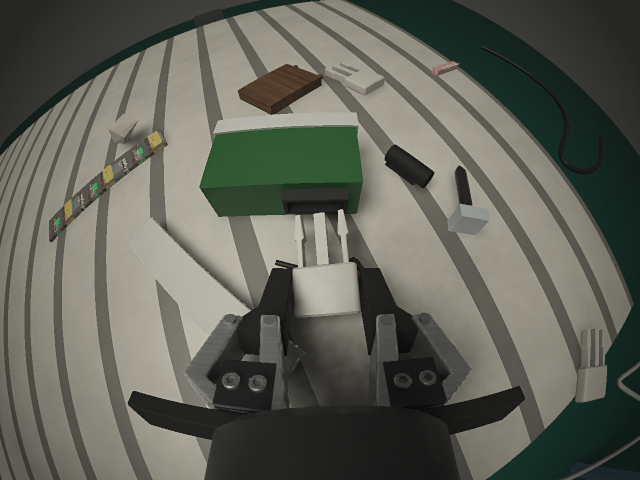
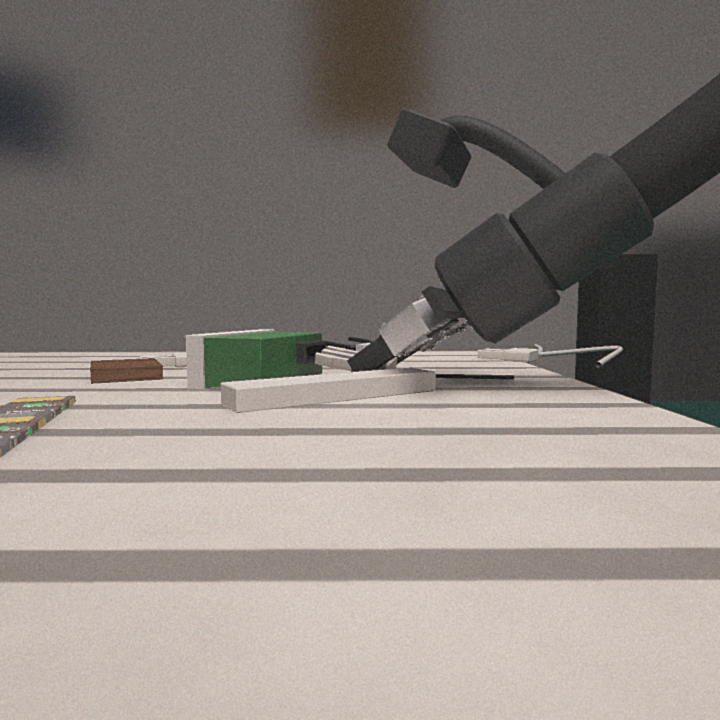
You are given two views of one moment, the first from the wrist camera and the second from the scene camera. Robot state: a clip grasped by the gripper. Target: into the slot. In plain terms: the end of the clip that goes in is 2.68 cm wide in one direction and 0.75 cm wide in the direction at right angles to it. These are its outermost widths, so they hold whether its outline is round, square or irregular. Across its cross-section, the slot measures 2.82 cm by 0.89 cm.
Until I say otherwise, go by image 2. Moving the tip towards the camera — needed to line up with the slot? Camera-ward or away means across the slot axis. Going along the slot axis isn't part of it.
yes

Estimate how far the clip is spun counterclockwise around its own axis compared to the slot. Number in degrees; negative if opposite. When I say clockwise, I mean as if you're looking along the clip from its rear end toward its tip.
+8

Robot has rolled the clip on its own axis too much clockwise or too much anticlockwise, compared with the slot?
anticlockwise

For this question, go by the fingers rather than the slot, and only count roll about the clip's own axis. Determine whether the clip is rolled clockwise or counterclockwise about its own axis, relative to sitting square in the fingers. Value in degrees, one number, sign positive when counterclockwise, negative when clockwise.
+9

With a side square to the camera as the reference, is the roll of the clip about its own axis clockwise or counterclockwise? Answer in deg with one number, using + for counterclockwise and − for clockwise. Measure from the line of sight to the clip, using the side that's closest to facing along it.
+17

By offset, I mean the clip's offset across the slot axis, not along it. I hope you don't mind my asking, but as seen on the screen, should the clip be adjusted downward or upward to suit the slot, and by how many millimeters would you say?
Upward, 2 mm

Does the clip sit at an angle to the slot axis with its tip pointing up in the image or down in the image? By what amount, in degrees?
up, 9°

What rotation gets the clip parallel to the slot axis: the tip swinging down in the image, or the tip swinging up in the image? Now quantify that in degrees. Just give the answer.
down, 9°

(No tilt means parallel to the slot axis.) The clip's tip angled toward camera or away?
toward

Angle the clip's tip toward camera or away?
away
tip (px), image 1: (319, 215)
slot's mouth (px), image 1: (315, 206)
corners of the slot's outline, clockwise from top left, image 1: (286, 202), (343, 201), (342, 211), (288, 211)
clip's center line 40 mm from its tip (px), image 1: (326, 295)
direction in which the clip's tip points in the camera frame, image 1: [-0.08, -0.96, 0.28]
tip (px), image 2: (322, 354)
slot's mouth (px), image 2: (316, 351)
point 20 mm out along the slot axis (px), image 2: (342, 352)
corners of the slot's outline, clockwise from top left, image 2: (306, 346), (324, 343), (325, 356), (306, 359)
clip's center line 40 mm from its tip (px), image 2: (377, 365)
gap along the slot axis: 4 mm
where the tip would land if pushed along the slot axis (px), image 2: (317, 354)
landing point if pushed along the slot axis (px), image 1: (319, 209)

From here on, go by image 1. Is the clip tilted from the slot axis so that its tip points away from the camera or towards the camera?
towards

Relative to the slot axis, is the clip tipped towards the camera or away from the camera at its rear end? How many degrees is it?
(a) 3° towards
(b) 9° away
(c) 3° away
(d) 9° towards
b

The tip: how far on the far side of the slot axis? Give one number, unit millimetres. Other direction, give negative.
+2

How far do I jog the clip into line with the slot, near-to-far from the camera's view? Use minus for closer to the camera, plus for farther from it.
-2 mm
